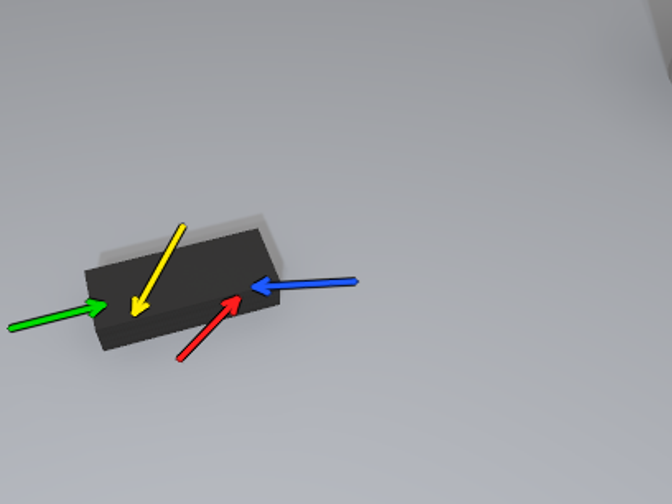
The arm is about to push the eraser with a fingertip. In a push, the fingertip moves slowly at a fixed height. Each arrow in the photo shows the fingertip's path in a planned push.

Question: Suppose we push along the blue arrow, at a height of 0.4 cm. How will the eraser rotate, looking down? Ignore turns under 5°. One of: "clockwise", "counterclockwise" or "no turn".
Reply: no turn

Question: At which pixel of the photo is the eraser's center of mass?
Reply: [183, 287]

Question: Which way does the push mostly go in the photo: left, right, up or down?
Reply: left

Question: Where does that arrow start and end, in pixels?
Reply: From [354, 281] to [254, 287]
